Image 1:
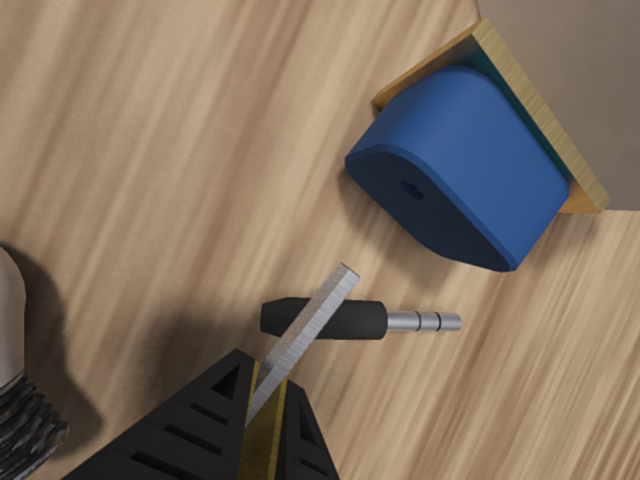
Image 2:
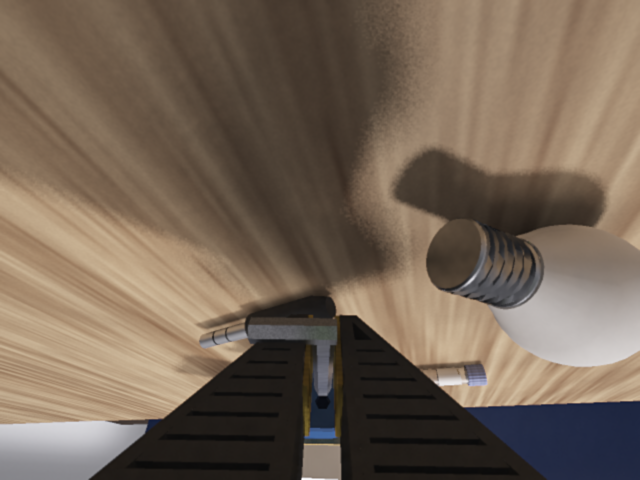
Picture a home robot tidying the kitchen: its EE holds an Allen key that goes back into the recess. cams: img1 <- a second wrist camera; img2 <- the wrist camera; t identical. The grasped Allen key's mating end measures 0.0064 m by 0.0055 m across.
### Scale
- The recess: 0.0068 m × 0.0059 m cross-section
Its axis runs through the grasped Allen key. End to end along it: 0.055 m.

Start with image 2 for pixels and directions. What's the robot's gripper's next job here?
It's lined up and straight, so slide it straight in.
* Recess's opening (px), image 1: (411, 190)
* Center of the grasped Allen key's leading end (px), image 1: (350, 269)
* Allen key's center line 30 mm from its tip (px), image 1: (264, 381)
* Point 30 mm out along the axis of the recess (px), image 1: (329, 297)
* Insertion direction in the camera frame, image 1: [0.61, -0.79, 0.07]
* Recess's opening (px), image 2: (322, 401)
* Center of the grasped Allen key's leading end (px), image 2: (322, 387)
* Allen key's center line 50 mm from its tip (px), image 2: (323, 334)
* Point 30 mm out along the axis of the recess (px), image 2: (323, 382)
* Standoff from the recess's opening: 22.4 mm
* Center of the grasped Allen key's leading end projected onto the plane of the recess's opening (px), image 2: (322, 401)
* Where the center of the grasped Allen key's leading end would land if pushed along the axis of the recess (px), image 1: (411, 190)
